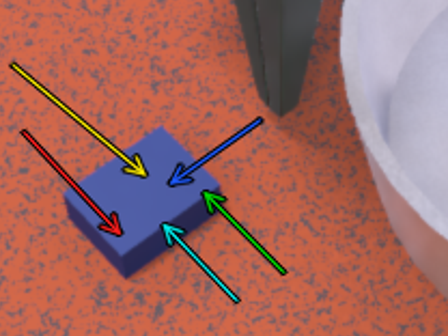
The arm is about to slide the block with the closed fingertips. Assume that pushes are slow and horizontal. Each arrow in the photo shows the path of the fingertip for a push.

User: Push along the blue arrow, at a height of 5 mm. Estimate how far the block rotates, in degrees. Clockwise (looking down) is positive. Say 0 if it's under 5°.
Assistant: 0
